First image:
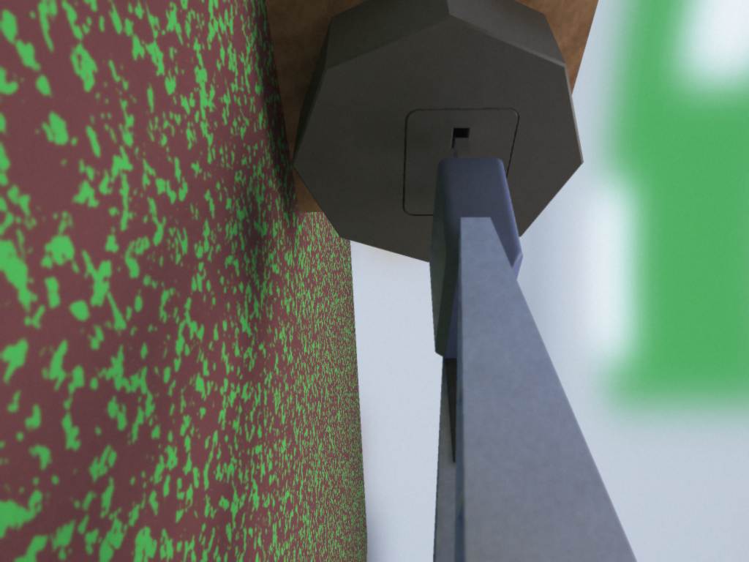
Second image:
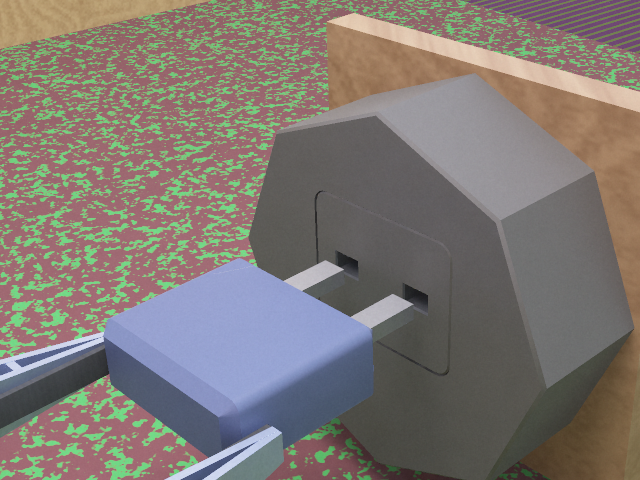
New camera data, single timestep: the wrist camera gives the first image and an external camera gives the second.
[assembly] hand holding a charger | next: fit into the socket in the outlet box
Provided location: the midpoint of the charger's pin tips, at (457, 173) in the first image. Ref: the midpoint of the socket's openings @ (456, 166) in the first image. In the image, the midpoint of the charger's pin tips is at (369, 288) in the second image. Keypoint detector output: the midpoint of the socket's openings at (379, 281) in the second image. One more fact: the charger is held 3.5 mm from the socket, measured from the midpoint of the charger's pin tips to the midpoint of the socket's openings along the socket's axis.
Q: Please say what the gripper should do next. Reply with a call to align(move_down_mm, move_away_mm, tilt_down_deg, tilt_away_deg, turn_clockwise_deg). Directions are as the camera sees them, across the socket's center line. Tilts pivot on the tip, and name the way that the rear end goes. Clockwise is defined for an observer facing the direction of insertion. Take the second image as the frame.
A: align(-0.1, 0.1, 0, 0, 0)
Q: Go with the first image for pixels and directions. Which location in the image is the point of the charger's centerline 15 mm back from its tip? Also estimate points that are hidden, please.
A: (461, 204)
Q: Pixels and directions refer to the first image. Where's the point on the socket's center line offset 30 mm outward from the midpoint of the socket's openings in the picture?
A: (465, 230)
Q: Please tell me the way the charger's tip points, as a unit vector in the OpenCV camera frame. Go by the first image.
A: [0.02, -0.76, 0.65]
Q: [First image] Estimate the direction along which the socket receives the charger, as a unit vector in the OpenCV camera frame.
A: [0.01, -0.76, 0.65]
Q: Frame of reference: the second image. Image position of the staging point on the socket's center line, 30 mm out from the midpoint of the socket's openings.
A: (282, 333)
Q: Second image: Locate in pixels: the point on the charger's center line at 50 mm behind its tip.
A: (195, 381)
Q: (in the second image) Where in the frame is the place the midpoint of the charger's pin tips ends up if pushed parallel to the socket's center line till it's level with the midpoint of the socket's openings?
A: (380, 282)
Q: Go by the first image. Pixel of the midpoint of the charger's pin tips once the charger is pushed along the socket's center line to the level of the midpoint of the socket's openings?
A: (456, 167)
